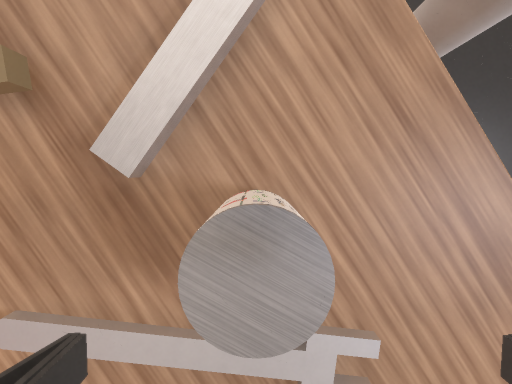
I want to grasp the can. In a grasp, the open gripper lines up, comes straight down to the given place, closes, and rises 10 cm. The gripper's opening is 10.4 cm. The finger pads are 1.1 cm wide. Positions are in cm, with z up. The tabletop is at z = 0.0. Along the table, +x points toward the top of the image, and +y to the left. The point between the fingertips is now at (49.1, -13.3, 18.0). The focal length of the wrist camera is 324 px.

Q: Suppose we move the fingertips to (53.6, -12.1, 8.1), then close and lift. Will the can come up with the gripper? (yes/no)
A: no

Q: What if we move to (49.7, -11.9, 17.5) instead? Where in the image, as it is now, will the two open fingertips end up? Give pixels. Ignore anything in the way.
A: (46, 323) and (436, 324)

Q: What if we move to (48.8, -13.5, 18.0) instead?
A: (98, 365) and (510, 366)
